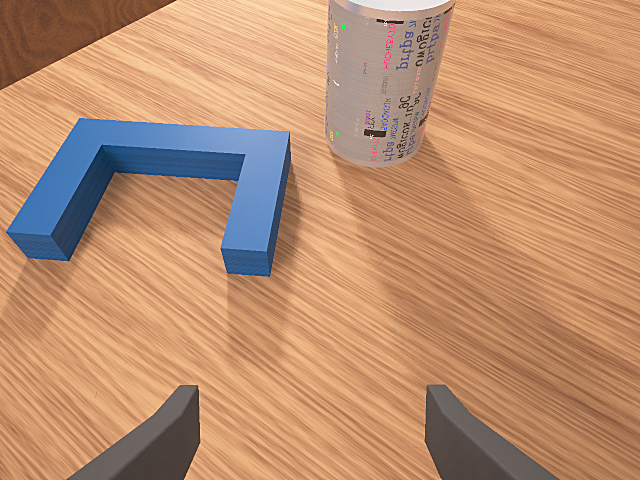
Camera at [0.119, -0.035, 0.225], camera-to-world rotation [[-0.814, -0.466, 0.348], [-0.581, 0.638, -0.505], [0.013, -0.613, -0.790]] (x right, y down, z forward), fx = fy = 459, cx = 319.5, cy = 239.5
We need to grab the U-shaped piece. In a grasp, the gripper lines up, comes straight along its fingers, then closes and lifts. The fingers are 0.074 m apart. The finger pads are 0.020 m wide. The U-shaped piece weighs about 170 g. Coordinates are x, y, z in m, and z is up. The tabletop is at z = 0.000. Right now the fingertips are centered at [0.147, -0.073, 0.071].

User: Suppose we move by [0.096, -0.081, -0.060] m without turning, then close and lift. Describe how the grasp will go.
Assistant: It's held firmly, and lifts cleanly.
